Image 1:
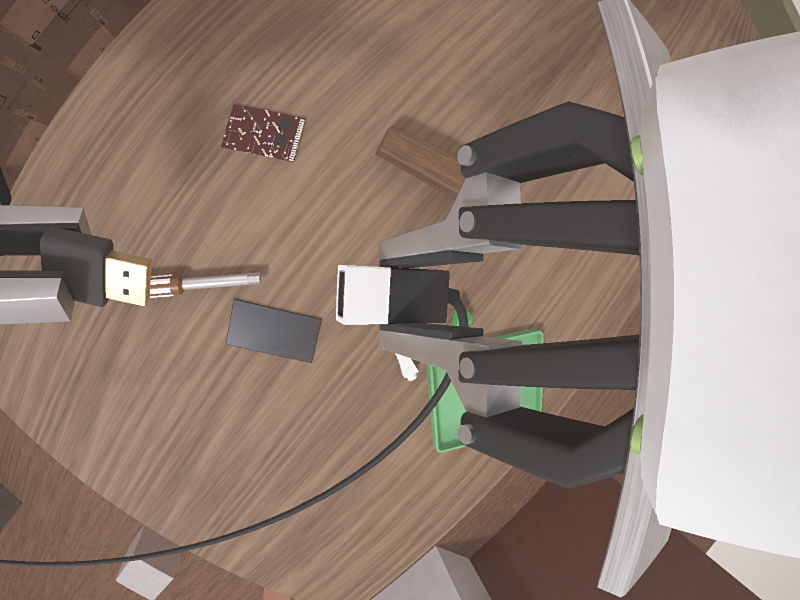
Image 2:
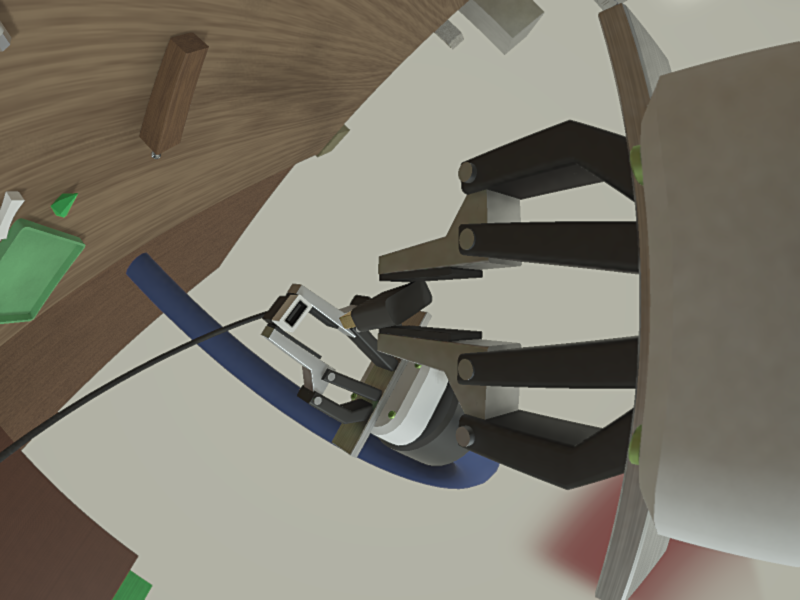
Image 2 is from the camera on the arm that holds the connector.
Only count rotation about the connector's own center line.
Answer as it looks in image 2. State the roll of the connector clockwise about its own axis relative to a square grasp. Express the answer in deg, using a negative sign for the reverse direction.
-25
